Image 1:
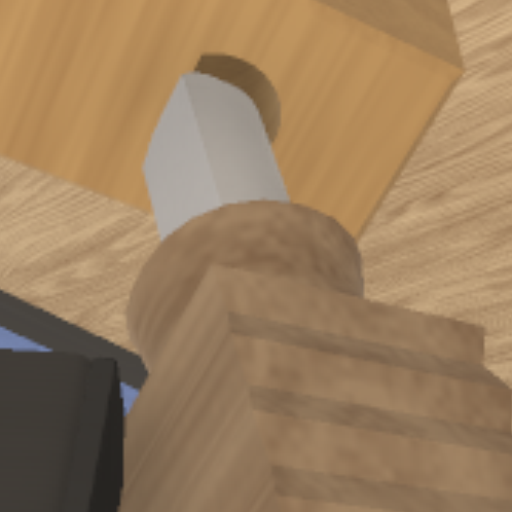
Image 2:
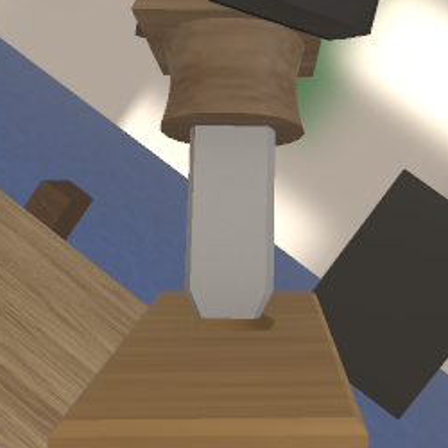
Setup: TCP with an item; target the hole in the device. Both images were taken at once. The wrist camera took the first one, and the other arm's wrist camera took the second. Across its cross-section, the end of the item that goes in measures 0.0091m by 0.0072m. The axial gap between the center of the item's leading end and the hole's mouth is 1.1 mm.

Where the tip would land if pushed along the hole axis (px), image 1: (190, 102)
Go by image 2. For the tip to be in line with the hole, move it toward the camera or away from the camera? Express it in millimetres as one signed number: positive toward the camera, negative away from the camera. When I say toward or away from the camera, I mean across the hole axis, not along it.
-1.9
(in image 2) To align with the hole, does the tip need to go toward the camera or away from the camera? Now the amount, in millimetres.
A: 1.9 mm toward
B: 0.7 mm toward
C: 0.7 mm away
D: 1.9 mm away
D
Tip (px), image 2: (228, 317)
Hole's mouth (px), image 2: (230, 322)
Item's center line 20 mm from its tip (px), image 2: (232, 128)
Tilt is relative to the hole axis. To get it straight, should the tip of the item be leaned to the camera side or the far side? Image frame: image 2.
Lean it 13° to the far side.
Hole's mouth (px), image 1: (215, 114)
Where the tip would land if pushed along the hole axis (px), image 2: (228, 328)
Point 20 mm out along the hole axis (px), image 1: (212, 282)
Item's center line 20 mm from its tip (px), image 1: (247, 304)
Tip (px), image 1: (190, 110)
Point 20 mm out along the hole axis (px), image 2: (229, 133)
